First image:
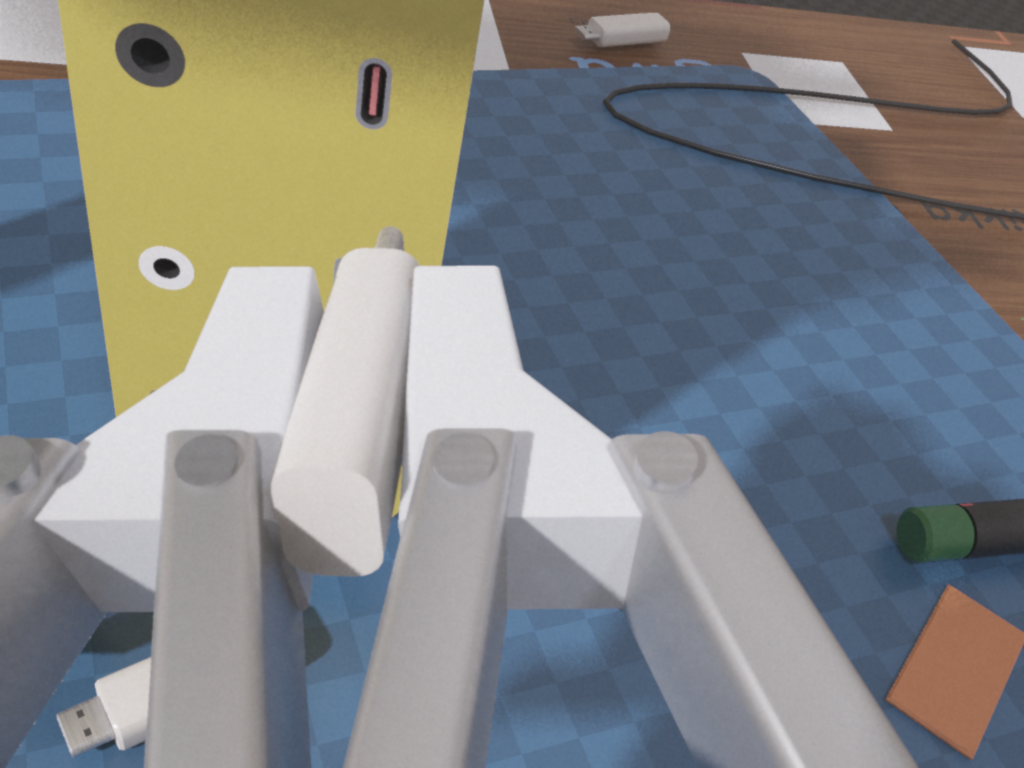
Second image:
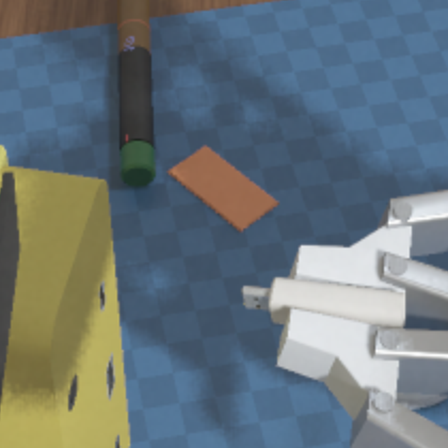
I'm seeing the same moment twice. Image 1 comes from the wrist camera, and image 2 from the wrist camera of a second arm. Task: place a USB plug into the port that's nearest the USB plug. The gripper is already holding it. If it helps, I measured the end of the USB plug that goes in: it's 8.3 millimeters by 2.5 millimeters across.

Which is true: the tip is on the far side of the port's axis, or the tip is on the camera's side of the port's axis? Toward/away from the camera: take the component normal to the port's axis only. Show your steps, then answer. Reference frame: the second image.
The second image: tip at (244, 296), port at (102, 296)
The first image: tip at (393, 260), port at (373, 94)
Let g be the gap along the axis, d the offset away from the second image's camera, and s the offset downward in the second image
s ≈ -5.2 mm
In the second image it looks 33.0 mm out along the axis: 0.98 g + 0.19 d = 33.0
In the first image it looks 6.0 mm across the axis (right is positive): 0.69 d - 0.72 s = 6.0
Solving: g = 33.0 mm, d = 3.3 mm
So: far side
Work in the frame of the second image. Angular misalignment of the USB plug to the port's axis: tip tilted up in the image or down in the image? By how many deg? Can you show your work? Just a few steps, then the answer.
Tip at (244, 296)
30 mm back along its center line: (371, 311)
If it were straight, that would be at (371, 316)
The difference has a component of 4.2 px up in the image
At about 4.33 px/mm, that's 4.2 / 4.33 = 1.0 mm
Its rear end leans asin(1.0 / 30) = 2° that way, so its tip points down in the image
So: 2° down
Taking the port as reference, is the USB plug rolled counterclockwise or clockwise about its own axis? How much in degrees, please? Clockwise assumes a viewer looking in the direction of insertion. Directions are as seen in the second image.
10° counterclockwise
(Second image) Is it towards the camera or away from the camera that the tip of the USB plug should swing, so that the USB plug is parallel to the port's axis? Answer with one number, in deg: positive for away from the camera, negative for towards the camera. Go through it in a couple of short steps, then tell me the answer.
If it were straight, the USB plug would be seen about 85° from end-on
It's seen about 79° from end-on
Its rear end leans 85 - 79 = 6° towards the camera, so its tip points away from the camera
So: -6
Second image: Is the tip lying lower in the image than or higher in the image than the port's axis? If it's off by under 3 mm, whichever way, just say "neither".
higher
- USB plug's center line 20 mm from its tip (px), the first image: (363, 381)
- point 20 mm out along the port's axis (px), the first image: (351, 184)
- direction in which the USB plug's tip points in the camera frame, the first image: [0.04, -0.63, 0.78]
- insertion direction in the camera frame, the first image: [0.03, -0.70, 0.71]
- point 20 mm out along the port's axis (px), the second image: (185, 309)
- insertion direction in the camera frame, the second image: [-0.98, -0.14, 0.15]
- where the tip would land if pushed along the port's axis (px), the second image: (108, 275)
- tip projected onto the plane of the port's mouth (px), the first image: (422, 99)
